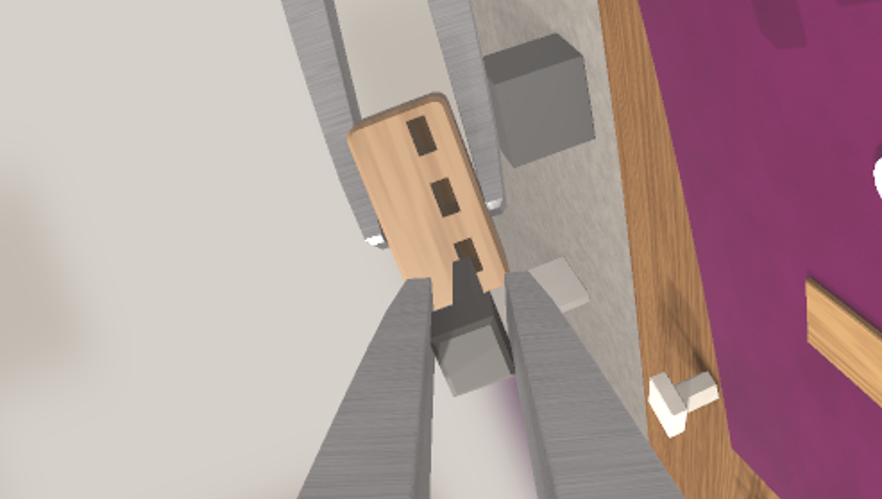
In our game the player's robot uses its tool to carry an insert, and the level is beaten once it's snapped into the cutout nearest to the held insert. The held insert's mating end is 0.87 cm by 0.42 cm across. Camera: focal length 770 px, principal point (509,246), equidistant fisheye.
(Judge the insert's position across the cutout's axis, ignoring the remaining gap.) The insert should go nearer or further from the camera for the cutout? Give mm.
Further, 1.6 mm.
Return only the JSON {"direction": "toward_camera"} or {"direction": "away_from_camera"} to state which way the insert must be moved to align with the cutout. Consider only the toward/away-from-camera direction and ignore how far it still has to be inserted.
{"direction": "away_from_camera"}
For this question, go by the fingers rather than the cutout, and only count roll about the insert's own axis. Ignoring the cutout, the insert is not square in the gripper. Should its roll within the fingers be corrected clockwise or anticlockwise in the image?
Clockwise
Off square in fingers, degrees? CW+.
-17.4°
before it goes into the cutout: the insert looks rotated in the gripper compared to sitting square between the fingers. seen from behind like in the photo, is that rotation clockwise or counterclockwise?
counterclockwise
